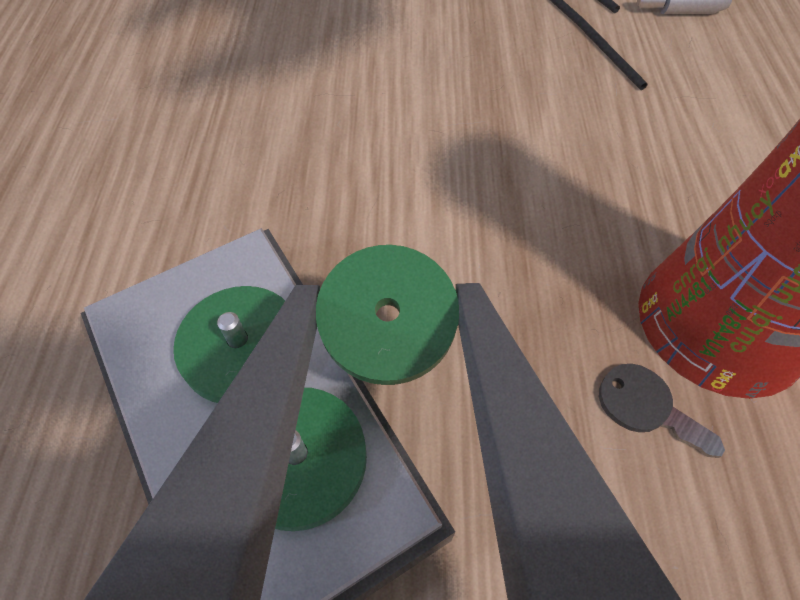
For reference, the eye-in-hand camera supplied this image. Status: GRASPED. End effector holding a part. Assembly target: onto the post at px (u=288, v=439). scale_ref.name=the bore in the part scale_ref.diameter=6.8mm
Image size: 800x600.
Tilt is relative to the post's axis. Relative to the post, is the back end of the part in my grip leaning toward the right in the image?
No
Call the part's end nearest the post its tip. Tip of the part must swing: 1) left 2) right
1
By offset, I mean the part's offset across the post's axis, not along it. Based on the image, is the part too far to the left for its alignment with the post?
No
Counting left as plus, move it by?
32.9 mm
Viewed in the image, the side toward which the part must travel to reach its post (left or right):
Left
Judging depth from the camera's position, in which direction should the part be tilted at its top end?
Away from the camera's position
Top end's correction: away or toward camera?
away
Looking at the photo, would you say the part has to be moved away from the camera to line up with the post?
No
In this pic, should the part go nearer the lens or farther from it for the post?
Nearer
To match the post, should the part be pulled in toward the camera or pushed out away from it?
Pulled in
